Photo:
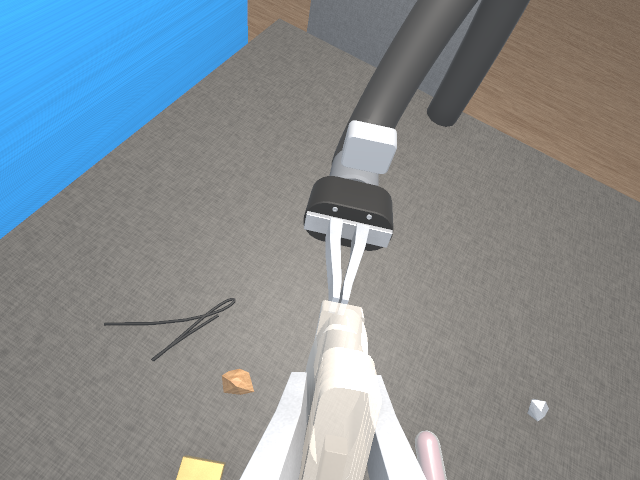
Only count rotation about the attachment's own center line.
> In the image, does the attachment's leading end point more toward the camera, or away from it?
Away
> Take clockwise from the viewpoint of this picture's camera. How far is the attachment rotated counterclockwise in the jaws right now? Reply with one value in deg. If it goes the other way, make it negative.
-10
